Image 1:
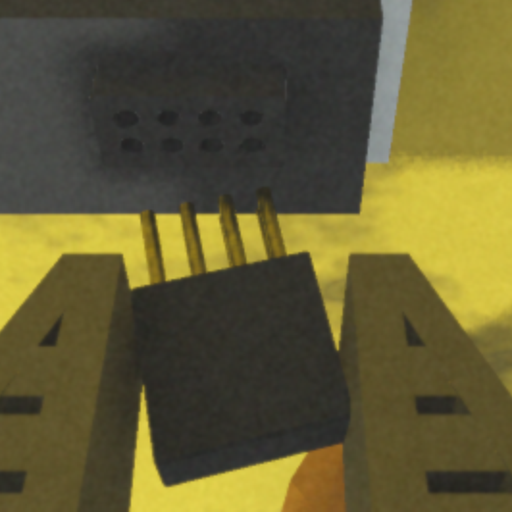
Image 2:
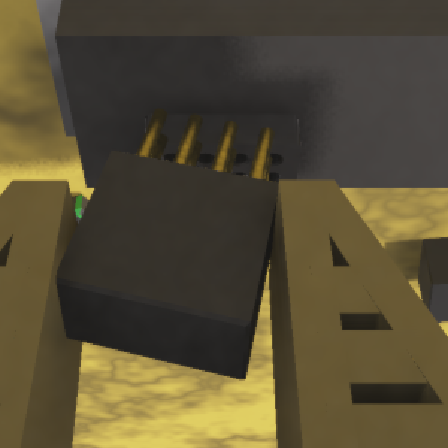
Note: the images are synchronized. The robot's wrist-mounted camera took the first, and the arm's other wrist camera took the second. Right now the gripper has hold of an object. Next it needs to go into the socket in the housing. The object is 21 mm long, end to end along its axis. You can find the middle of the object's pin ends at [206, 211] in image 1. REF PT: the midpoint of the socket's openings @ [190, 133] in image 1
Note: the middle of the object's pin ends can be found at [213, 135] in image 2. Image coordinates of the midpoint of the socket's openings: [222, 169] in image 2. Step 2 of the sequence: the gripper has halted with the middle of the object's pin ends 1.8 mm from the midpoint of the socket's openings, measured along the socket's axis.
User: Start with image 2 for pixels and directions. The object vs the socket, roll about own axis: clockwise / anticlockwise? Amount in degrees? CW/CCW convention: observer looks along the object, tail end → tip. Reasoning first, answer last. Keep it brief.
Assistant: Across its tip, its midline runs from [156, 125] to [271, 146]
Matched to the socket, that would run from [156, 125] to [271, 146]
So it's rolled about 0°
So: 0°
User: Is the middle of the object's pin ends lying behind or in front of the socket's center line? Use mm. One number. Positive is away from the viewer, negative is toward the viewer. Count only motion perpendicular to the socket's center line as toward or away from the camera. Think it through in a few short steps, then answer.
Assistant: Image 2: tip at [213, 135], socket at [222, 169]
Image 1: tip at [206, 211], socket at [190, 133]
Let g be the gap along the axis, d the offset away from image 2's camera, and s the offset to the right in image 2
s ≈ -0.9 mm
In image 2 it looks -3.2 mm out along the axis: 0.84 g + 0.55 d = -3.2
In image 1 it looks 6.9 mm out along the axis: 0.75 g - 0.65 d + 0.1 s = 6.9
Solving: g = 1.8 mm, d = -8.6 mm
So: -8.6
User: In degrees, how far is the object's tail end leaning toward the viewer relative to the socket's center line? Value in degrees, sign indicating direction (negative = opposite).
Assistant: 9
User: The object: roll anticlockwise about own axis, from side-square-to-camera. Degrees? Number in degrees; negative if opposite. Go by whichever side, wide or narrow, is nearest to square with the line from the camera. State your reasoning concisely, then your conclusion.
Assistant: Across its tip, its midline runs from [156, 125] to [271, 146]
Square to the camera, that would run from [156, 117] to [269, 154]
So it's rolled about 11° anticlockwise
So: 11
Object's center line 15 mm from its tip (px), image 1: [240, 374]
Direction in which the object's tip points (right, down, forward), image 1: [-0.23, -0.77, 0.59]
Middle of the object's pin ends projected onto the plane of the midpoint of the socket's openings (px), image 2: [213, 120]
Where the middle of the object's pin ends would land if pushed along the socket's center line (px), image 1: [207, 195]
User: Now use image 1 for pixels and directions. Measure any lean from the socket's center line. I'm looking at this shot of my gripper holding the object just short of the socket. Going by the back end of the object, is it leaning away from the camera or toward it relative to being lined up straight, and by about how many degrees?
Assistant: Away from the camera, 7°
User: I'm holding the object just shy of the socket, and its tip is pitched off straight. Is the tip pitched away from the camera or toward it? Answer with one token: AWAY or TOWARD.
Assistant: TOWARD
